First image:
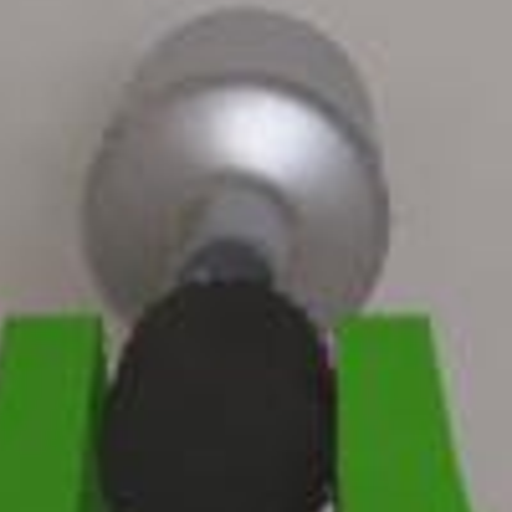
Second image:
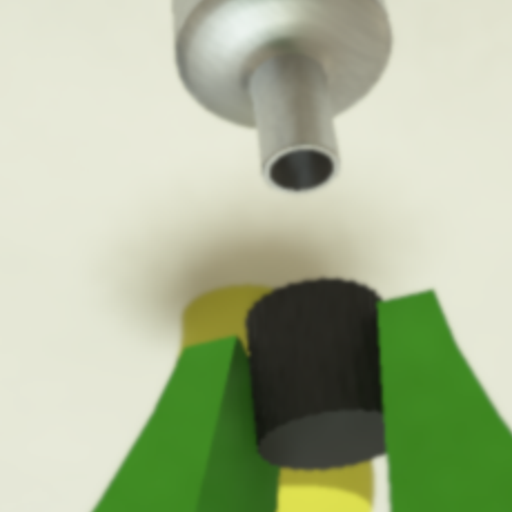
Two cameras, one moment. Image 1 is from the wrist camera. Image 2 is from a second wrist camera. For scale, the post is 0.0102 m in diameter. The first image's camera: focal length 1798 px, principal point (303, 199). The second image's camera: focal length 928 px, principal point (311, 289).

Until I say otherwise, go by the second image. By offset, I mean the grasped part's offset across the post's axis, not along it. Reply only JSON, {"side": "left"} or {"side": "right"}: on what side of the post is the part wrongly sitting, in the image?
{"side": "left"}
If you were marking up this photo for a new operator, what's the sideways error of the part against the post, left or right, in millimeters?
Left, 0.9 mm
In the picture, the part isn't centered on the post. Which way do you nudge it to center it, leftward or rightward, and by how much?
Rightward, 0.9 mm
